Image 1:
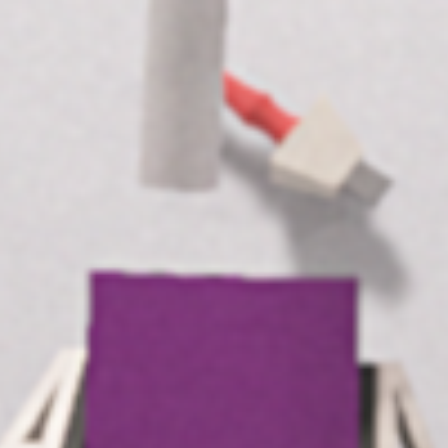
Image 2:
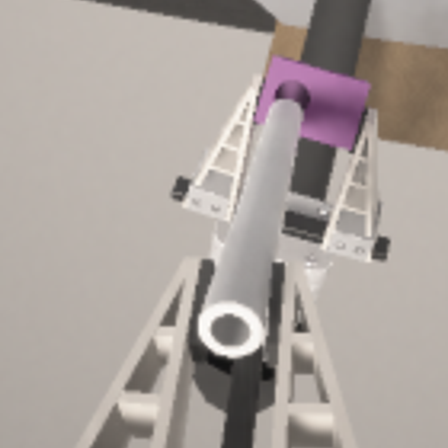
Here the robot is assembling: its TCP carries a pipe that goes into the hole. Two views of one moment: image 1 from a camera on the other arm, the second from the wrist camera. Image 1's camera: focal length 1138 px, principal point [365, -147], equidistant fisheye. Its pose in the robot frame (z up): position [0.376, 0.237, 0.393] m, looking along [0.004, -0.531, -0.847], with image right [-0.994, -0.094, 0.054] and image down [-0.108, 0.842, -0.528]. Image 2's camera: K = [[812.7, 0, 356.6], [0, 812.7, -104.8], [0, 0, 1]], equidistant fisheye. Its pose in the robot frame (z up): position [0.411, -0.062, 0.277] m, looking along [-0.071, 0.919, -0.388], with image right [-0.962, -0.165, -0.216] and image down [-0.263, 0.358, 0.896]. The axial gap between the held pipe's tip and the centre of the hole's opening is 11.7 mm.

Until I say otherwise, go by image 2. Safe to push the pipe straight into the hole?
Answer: Not yet. Swing the pipe's rear end 12° toward the top of the picture, pivoting on its leading end. Move the pipe 1.4 mm to the right and 5.0 mm toward the top of the picture. Then push it straight in.
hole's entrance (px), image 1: [181, 273]
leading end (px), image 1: [177, 185]
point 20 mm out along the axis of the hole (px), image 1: [184, 128]
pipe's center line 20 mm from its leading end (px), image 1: [185, 35]
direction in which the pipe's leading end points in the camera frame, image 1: [-0.05, 0.99, -0.16]
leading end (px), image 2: [285, 114]
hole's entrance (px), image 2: [292, 97]
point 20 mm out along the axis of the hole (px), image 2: [288, 100]
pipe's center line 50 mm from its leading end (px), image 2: [272, 165]
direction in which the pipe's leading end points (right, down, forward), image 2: [-0.02, 0.00, 1.00]
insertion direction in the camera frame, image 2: [-0.02, 0.20, 0.98]
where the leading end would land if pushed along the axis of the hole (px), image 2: [287, 112]
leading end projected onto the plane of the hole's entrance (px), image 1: [175, 273]
